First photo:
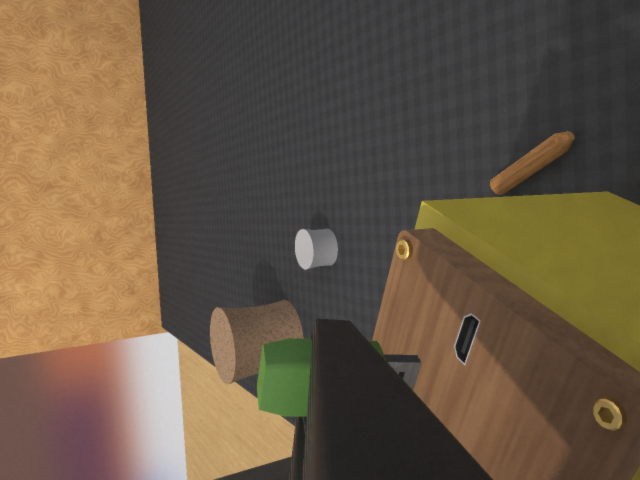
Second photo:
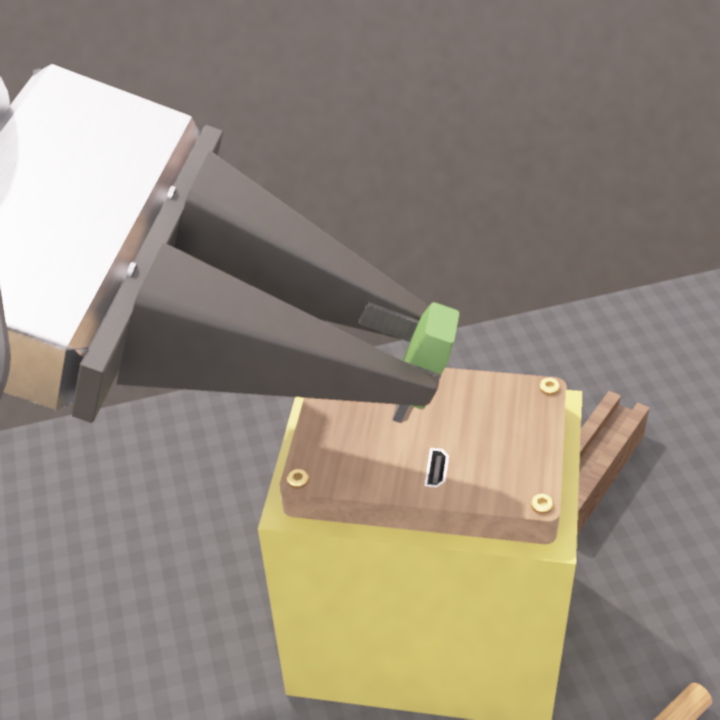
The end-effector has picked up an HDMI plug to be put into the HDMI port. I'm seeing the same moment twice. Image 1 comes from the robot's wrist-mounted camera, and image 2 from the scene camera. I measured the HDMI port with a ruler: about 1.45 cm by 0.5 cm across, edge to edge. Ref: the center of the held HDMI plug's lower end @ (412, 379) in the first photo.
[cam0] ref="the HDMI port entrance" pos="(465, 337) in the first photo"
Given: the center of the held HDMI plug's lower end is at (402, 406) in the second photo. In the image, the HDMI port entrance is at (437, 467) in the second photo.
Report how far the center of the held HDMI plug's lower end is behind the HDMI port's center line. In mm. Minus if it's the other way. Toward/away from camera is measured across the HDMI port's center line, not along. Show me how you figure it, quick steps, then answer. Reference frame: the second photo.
The second photo: tip at (402, 406), HDMI port at (437, 467)
The first photo: tip at (412, 379), HDMI port at (465, 337)
Let g be the gap along the axis, d the offset away from the second photo's camera, and s the offset to the right in the second photo
s ≈ -10.3 mm
In the second photo it looks 17.9 mm out along the axis: 0.65 g + 0.76 d + 0.02 s = 17.9
In the first photo it looks 6.9 mm across the axis (down is positive): 0.8 d - 0.6 s = 6.9
Solving: g = 26.8 mm, d = 0.9 mm
Answer: 0.9
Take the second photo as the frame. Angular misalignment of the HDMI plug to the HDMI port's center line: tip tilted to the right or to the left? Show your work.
Tip at (402, 406)
30 mm back along its center line: (434, 338)
If it were straight, that would be at (401, 331)
The difference has a component of 33.4 px to the right
At about 3.61 px/mm, that's 33.4 / 3.61 = 9.3 mm
Its tail end leans asin(9.3 / 30) = 18° that way, so its tip points to the left
Answer: left
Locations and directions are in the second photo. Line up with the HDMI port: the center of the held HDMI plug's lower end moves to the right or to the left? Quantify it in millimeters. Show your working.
Tip at (402, 406), HDMI port at (437, 467)
Gap along the axis ≈ 26.8 mm
Pushed straight in, it lands at (404, 465)
Its miss has a component of 33.0 px to the left
Scale that way ≈ 3.21 px/mm
Offset = 33.0 / 3.21 = 10.3 mm
Answer: 10.3 mm right
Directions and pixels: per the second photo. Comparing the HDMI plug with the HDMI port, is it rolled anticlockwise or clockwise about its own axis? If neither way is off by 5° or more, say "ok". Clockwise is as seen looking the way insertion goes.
ok
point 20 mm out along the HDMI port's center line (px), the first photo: (409, 349)
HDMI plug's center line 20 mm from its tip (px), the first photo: (331, 377)
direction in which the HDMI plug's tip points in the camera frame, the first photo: [0.97, 0.07, 0.22]
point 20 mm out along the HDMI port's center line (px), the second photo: (437, 424)
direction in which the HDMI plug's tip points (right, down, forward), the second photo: [-0.27, 0.66, 0.71]
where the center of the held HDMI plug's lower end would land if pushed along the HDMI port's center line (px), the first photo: (492, 359)
